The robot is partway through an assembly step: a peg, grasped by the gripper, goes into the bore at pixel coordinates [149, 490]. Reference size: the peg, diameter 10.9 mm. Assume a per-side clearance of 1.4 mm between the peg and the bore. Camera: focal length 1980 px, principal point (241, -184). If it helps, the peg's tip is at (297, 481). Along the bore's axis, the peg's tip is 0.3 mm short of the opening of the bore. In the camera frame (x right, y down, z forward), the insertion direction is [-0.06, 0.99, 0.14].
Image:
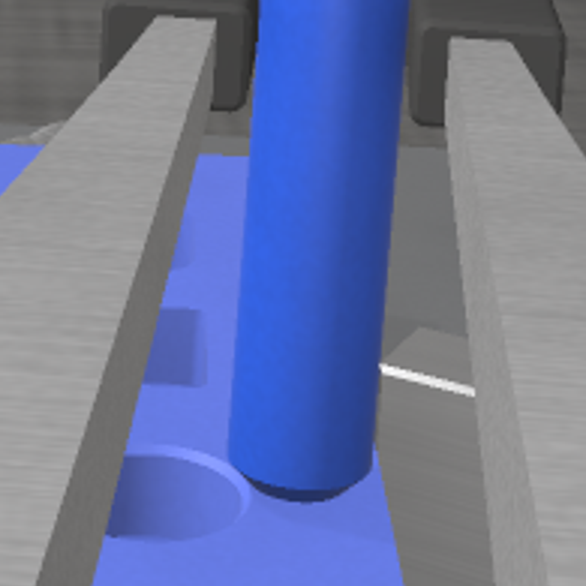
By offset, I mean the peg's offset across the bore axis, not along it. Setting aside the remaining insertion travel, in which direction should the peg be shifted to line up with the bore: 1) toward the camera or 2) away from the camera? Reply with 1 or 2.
1

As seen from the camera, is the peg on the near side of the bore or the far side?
far

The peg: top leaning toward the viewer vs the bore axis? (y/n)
no

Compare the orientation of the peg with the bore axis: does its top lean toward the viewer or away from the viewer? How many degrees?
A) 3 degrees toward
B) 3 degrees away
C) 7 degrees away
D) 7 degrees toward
B

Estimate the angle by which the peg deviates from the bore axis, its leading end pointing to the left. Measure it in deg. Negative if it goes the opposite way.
1

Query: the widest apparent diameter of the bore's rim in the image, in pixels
186

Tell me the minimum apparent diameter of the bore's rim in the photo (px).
89

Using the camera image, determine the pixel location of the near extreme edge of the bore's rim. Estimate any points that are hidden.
(143, 537)

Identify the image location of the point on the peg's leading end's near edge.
(297, 502)

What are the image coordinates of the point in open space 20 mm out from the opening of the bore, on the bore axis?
(164, 231)

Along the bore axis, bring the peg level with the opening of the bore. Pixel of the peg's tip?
(297, 485)

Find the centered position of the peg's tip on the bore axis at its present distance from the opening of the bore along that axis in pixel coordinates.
(150, 486)
